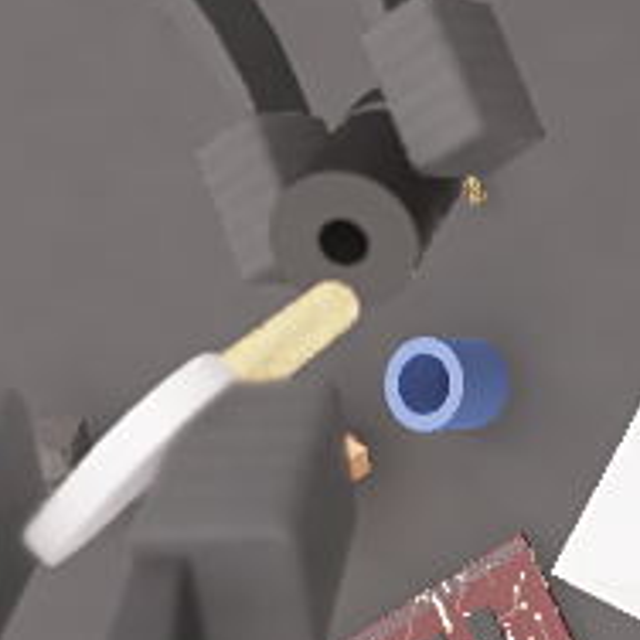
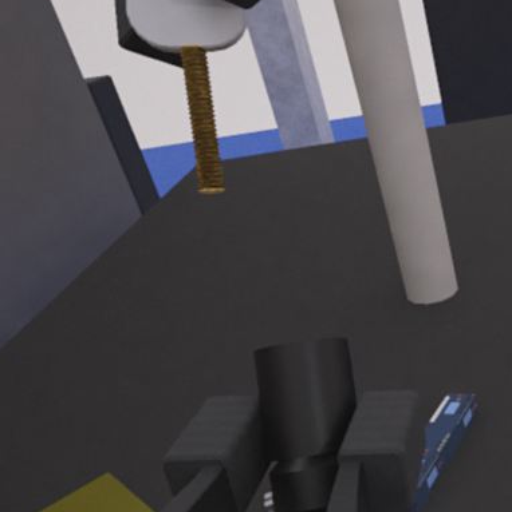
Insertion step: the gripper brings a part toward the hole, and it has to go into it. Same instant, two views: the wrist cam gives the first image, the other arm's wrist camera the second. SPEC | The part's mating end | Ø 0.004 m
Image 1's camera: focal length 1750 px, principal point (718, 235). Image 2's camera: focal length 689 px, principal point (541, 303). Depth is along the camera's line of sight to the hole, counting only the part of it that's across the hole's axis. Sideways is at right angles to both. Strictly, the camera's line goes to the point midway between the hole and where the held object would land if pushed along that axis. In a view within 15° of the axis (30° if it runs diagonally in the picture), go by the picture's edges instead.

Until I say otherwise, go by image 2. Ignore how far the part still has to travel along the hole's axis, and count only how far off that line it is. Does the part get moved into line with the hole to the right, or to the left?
right

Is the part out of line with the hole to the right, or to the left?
left

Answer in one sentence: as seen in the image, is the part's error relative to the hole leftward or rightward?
Its error is leftward.

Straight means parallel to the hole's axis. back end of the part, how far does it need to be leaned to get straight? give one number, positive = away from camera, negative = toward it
+11.2°

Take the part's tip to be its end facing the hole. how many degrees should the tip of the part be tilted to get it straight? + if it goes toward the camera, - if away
+11.2°

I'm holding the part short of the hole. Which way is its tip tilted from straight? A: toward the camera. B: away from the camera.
B
